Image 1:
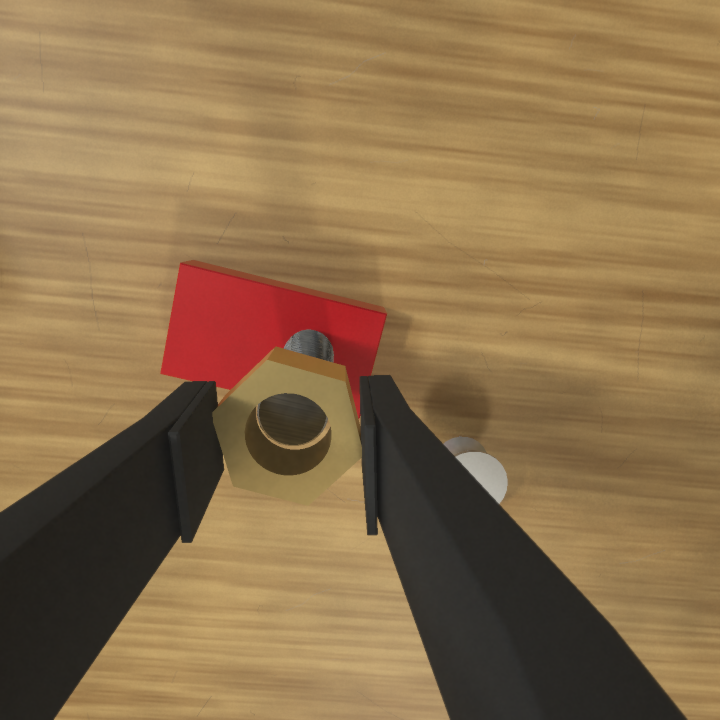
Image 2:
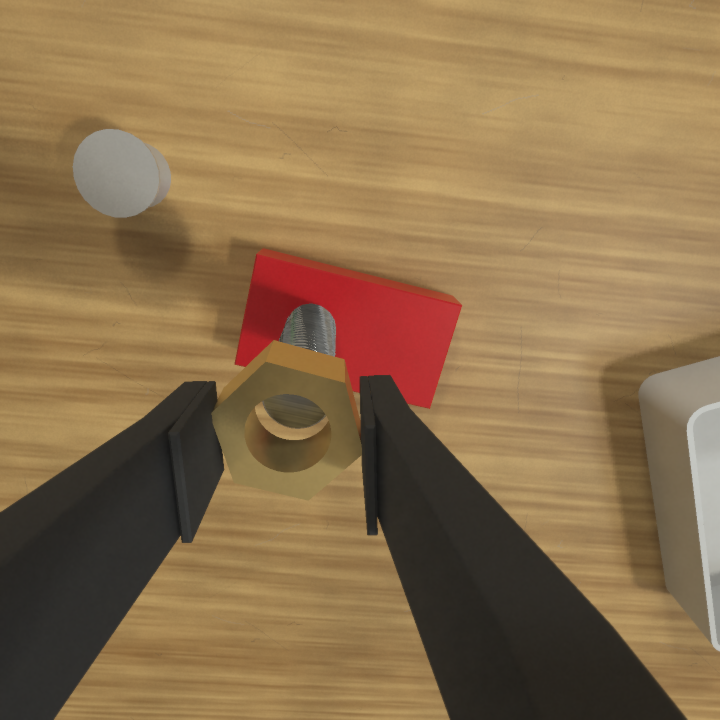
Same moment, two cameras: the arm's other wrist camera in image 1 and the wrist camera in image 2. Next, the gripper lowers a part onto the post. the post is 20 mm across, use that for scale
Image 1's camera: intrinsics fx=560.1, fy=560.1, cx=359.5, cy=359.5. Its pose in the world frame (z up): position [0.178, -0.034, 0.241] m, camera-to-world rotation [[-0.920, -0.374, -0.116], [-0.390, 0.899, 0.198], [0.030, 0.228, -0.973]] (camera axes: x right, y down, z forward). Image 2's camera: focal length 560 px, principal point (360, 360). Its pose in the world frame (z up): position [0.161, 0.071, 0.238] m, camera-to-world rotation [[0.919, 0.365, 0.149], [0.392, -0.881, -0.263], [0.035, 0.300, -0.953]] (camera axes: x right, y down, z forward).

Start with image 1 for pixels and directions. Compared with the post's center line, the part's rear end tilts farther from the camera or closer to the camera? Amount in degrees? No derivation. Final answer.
closer, 1°
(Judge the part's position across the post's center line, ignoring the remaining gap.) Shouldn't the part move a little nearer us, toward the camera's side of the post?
No
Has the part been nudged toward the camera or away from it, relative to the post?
Toward it
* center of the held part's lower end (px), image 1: (294, 413)
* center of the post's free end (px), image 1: (292, 413)
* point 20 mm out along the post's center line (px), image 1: (285, 440)
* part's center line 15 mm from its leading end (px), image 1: (289, 432)
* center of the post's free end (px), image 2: (297, 396)
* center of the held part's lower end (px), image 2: (293, 405)
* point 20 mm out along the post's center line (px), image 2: (291, 427)
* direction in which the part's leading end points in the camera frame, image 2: [-0.04, -0.32, 0.95]
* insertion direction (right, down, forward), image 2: [-0.04, -0.30, 0.95]
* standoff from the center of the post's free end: 3.2 mm
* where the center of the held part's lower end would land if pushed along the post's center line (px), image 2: (294, 400)
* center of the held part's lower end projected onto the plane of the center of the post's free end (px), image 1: (295, 409)
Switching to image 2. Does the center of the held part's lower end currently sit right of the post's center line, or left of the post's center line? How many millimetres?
left, 0.5 mm
